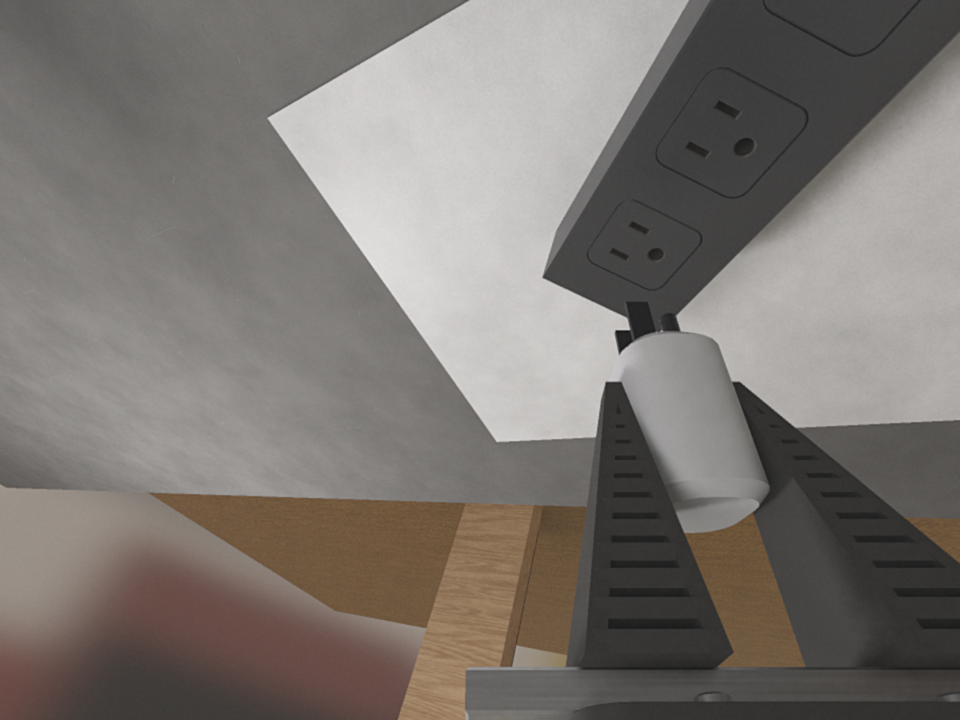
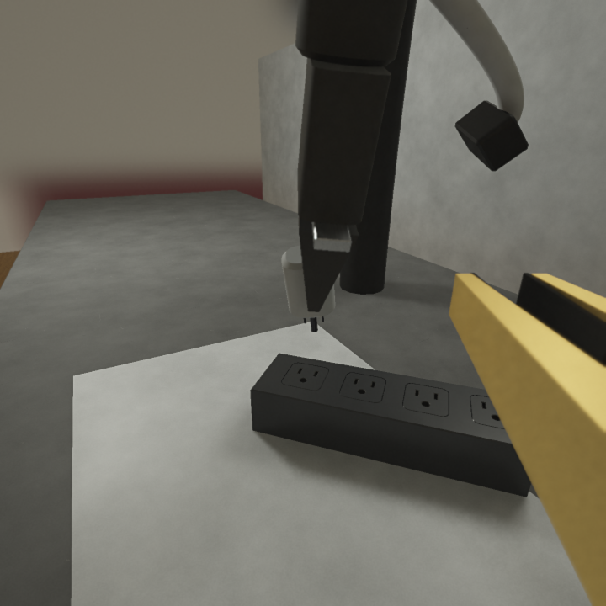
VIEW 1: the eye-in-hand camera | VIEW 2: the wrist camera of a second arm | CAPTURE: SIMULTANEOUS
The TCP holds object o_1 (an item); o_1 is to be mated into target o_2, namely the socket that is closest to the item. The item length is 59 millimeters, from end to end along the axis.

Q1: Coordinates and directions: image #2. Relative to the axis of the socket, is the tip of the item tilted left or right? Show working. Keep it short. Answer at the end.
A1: Tip at (314, 325)
10 mm back along its center line: (313, 314)
If it were straight, that would be at (314, 312)
The difference has a component of 1.5 px left
At about 1.45 px/mm, that's 1.5 / 1.45 = 1.0 mm
Its tail end leans asin(1.0 / 10) = 6° that way, so its tip points right
=> right

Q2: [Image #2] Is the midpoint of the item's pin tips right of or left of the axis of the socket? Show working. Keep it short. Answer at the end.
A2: Tip at (314, 325), socket at (305, 375)
Gap along the axis ≈ 43.6 mm
Pushed straight in, it lands at (313, 377)
Its miss has a component of 7.7 px right
Scale that way ≈ 1.34 px/mm
Offset = 7.7 / 1.34 = 5.7 mm
=> right

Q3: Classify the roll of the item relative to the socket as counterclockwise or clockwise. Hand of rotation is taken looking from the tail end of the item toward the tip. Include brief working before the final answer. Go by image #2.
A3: Across its tip, its midline runs from (304, 325) to (324, 324)
Matched to the socket, that would run from (304, 323) to (324, 326)
So it's rolled about 19° counterclockwise
=> counterclockwise

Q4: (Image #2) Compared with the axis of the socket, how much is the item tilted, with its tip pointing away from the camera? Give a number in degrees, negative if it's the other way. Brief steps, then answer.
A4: Tip at (314, 325)
10 mm back along its center line: (313, 314)
If it were straight, that would be at (314, 312)
The difference has a component of 1.6 px closer to the camera
At about 0.6 px/mm, that's 1.6 / 0.6 = 2.7 mm
Its tail end leans asin(2.7 / 10) = 16° that way, so its tip points farther from the camera
=> 16

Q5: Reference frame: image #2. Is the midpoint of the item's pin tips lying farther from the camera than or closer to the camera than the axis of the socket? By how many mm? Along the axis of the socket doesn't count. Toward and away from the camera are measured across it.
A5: closer, 2.2 mm
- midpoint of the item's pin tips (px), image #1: (647, 317)
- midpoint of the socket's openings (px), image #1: (641, 248)
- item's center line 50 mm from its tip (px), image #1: (690, 479)
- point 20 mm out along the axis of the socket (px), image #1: (638, 281)
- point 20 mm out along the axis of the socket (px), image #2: (305, 352)
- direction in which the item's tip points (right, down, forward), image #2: [0.10, 0.78, 0.62]
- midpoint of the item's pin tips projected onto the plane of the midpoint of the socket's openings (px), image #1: (652, 235)
